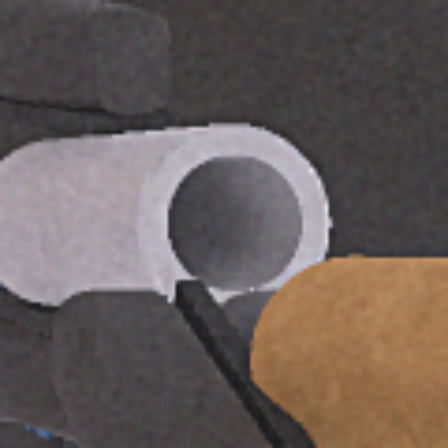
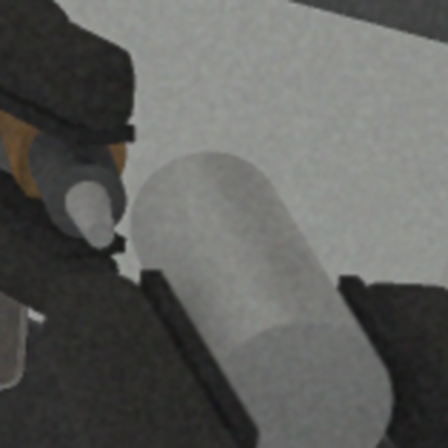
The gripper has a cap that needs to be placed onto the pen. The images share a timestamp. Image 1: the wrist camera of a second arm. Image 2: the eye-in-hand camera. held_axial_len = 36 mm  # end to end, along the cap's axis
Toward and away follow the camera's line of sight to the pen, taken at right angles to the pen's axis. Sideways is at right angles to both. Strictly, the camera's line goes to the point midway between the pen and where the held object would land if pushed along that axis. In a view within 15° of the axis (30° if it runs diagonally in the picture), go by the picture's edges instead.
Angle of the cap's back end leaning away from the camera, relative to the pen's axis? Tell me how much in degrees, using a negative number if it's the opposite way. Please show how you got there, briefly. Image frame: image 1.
Leading end at x=234, y=223
30 mm back along its center line: x=82, y=222
If it were straight, that would be at x=93, y=225
The difference has a component of 10.8 px nearer to the camera
At about 14.27 px/mm, that's 10.8 / 14.27 = 0.8 mm
Its back end leans asin(0.8 / 30) = 2° that way, so its leading end points further from the camera
So: -2

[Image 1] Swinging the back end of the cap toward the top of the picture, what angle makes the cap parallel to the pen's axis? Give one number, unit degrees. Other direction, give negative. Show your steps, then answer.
Leading end at x=234, y=223
30 mm back along its center line: x=82, y=222
If it were straight, that would be at x=93, y=225
The difference has a component of 2.2 px toward the top of the picture
At about 14.41 px/mm, that's 2.2 / 14.41 = 0.2 mm
Its back end leans asin(0.2 / 30) = 0° that way
So: 0

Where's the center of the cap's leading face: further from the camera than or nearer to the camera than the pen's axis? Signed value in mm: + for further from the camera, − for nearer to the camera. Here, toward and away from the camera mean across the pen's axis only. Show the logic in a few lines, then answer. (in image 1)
Leading end at x=234, y=223, pen at x=208, y=345
Gap along the axis ≈ 6.3 mm
Pushed straight on, it lands at x=270, y=222
Its miss has a component of 57.5 px further from the camera
Scale that way ≈ 17.11 px/mm
Offset = 57.5 / 17.11 = 3.4 mm
So: 3.4
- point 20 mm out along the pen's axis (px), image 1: x=109, y=335
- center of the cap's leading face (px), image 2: x=204, y=220
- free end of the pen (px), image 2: x=100, y=235
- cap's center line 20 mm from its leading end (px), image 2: x=252, y=314
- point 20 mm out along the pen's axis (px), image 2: x=134, y=320
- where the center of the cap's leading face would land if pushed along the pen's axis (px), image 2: x=191, y=196

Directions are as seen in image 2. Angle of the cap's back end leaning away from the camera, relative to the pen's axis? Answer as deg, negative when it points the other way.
1

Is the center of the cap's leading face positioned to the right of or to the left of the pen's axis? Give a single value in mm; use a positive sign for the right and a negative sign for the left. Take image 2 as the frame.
8.0

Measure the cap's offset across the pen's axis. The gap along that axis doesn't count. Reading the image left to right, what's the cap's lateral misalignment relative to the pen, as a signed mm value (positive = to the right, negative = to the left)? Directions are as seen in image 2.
+8.0 mm
